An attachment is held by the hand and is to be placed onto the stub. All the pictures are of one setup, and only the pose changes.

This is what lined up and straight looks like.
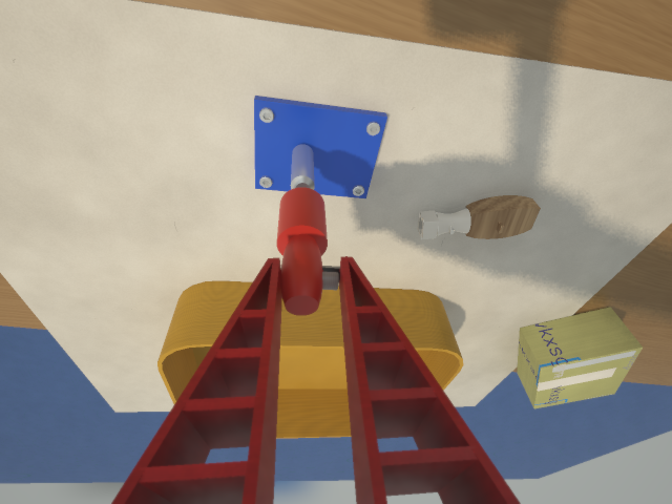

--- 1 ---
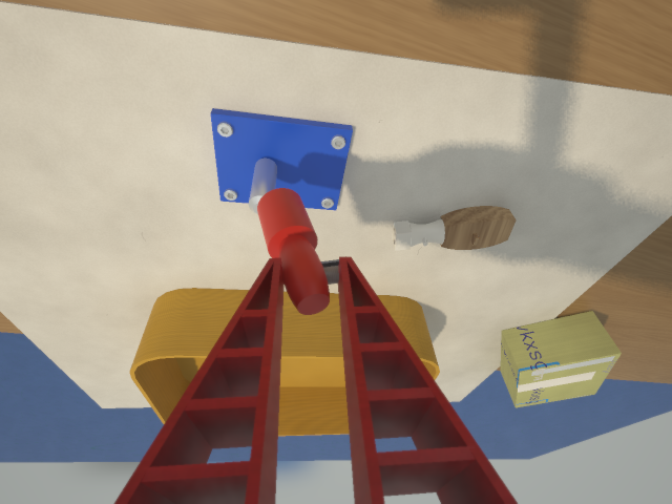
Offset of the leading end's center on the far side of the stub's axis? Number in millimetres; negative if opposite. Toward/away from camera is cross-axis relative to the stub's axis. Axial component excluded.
-5
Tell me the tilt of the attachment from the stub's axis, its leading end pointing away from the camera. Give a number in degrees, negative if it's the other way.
4.5
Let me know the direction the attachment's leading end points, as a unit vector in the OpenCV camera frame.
[-0.31, -0.68, 0.66]

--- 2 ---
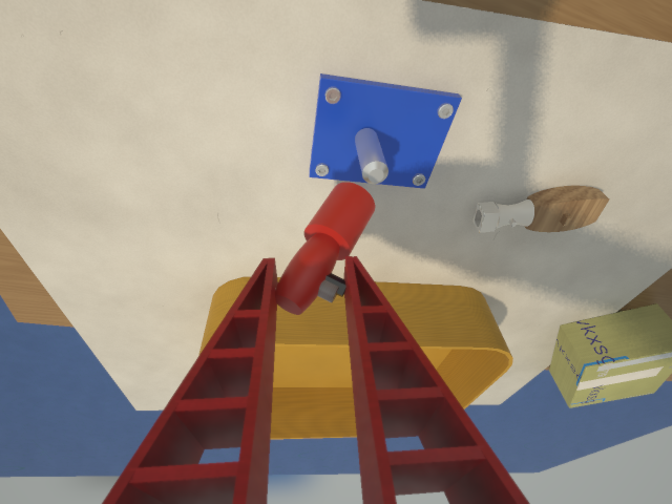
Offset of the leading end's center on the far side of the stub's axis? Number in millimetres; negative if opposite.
3
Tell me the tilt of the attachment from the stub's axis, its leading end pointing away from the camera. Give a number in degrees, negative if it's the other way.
-0.8
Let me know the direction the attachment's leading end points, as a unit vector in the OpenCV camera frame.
[0.44, -0.73, 0.53]

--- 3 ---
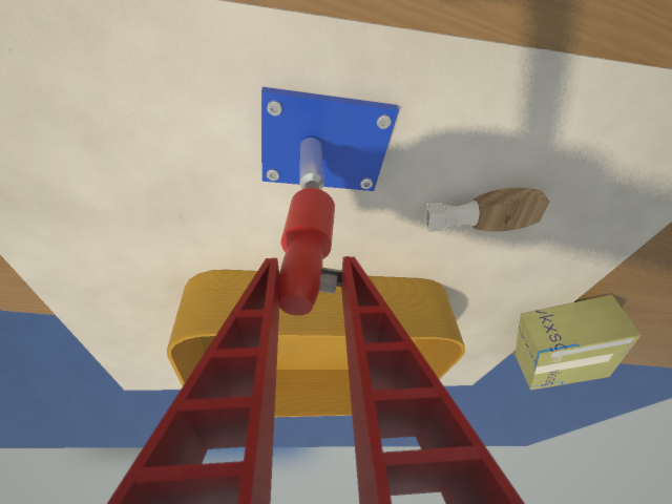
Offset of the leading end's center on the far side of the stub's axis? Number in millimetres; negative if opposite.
1
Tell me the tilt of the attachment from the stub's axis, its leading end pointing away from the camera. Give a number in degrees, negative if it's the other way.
4.6
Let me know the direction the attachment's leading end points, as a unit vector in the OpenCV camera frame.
[0.05, -0.69, 0.72]

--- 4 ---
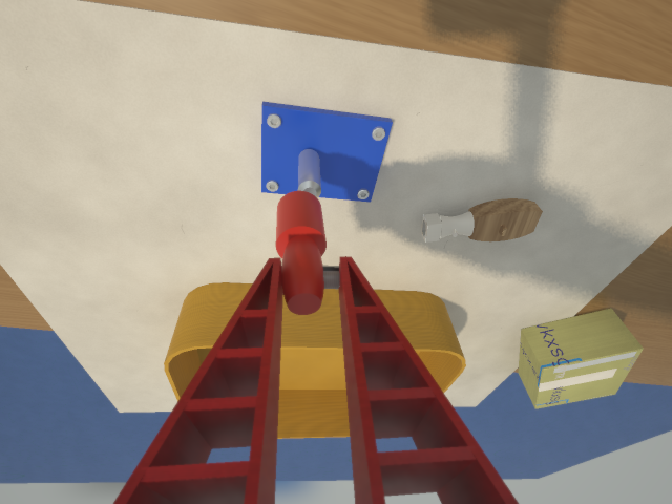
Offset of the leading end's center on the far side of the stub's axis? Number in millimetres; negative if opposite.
-1
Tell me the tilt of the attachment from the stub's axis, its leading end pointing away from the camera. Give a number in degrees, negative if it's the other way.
2.9
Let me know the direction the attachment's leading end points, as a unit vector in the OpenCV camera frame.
[-0.11, -0.66, 0.74]

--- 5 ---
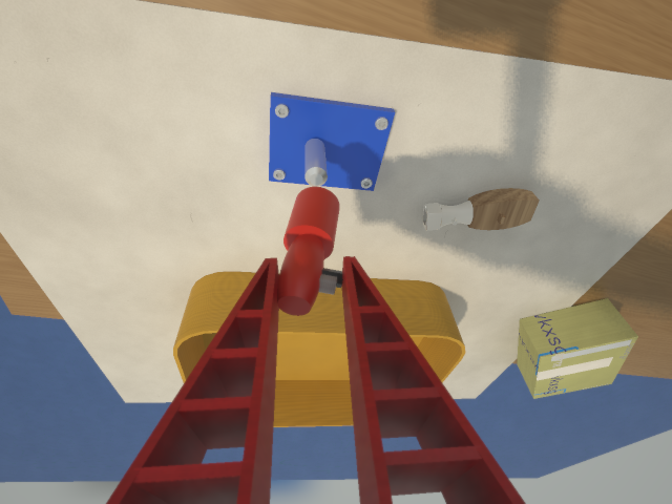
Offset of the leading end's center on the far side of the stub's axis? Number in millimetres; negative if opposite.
-3
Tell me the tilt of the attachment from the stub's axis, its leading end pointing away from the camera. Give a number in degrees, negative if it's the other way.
-0.8
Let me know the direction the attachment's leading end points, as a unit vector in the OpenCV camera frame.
[0.10, -0.71, 0.70]

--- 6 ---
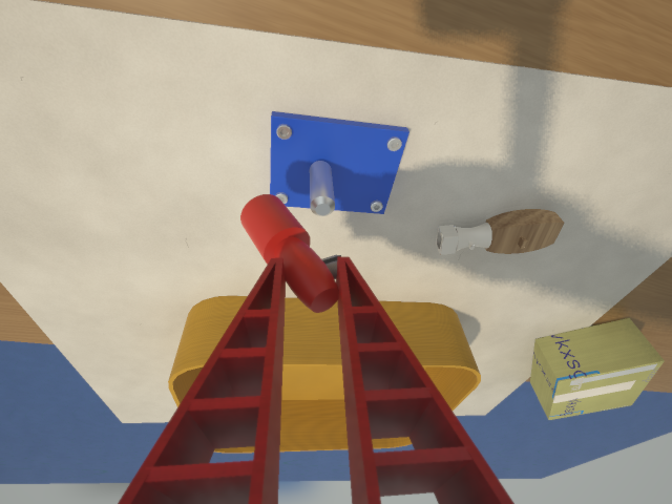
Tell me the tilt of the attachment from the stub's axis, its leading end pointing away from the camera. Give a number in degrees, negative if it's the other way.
3.9
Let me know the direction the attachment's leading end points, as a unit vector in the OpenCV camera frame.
[-0.52, -0.60, 0.61]

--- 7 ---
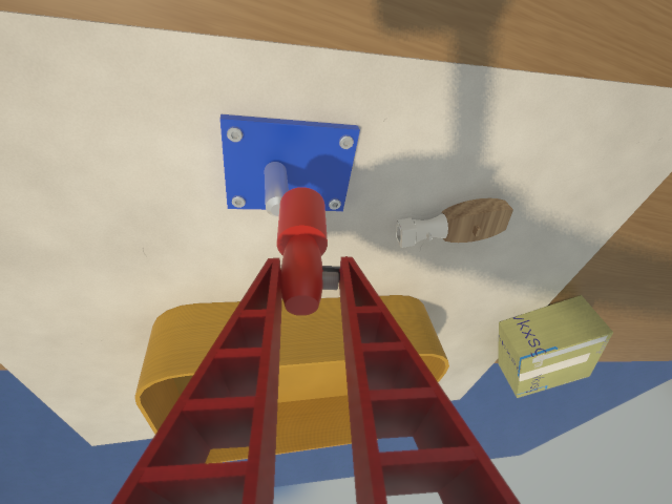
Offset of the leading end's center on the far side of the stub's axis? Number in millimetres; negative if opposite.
-3
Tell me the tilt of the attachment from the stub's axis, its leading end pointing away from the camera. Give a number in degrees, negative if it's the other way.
0.2
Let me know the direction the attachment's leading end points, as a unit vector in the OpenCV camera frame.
[-0.07, -0.70, 0.71]
